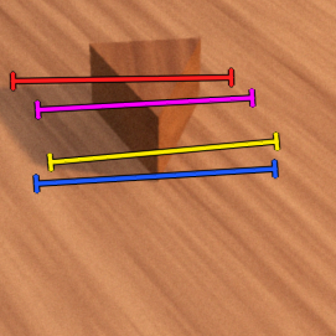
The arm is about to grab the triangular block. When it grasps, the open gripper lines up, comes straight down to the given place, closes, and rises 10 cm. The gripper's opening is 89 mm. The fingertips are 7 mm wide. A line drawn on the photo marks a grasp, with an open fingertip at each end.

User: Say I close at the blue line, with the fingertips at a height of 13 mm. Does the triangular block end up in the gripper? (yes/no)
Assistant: no
